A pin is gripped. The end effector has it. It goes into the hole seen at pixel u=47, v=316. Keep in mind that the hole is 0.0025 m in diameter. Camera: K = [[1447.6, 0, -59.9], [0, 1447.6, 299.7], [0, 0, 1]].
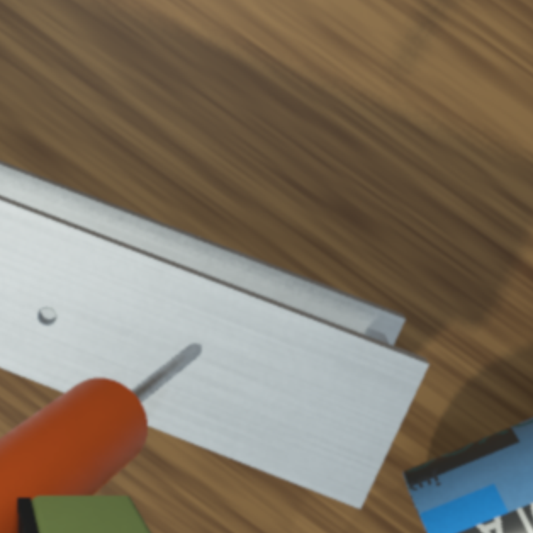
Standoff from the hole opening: 10.3 mm
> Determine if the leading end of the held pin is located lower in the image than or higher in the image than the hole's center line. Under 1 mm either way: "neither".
neither
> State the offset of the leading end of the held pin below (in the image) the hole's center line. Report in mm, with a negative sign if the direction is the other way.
0.5
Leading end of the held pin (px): [200, 345]
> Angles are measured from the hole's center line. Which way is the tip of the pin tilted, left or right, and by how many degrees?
Right, 16 degrees
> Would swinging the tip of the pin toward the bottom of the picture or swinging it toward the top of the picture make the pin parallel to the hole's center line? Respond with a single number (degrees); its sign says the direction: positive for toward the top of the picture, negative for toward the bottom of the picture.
1
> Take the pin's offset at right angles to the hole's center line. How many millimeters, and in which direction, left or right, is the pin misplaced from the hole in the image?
22.7 mm, right
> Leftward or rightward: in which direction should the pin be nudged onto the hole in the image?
Leftward
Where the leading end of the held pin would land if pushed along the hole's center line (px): [201, 326]
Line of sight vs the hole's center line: 16°
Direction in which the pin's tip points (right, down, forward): [0.44, -0.20, 0.87]
